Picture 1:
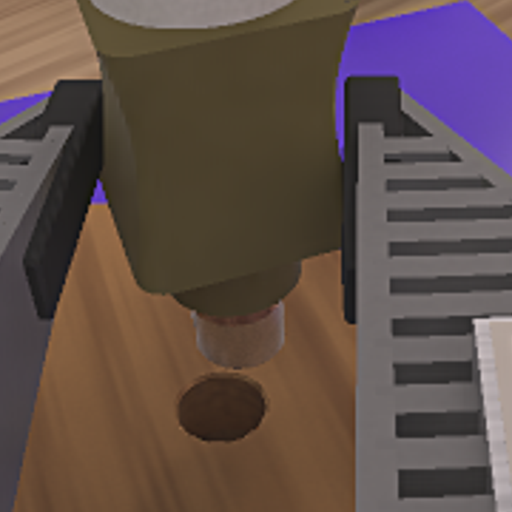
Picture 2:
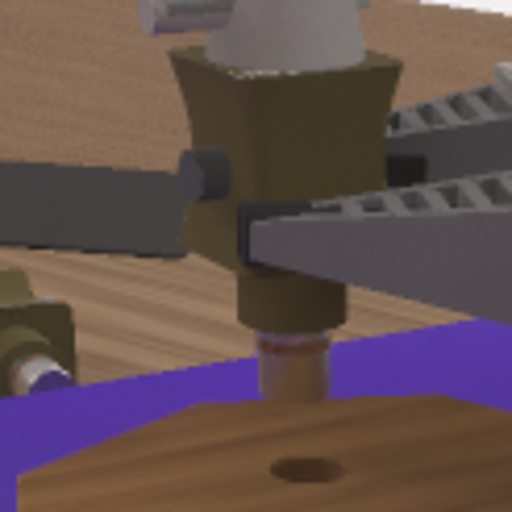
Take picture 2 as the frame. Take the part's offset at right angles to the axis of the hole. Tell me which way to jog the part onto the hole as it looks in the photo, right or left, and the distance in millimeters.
Right, 2 millimeters
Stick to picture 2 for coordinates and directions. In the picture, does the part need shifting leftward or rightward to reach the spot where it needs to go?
It needs shifting rightward.
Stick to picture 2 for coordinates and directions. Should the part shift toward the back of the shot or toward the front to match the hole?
Toward the front
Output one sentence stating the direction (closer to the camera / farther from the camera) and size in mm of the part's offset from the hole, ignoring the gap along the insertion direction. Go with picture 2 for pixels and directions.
The part is 3 mm farther from the camera.
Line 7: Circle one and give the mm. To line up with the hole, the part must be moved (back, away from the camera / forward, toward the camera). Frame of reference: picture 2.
Forward, toward the camera, 3 mm
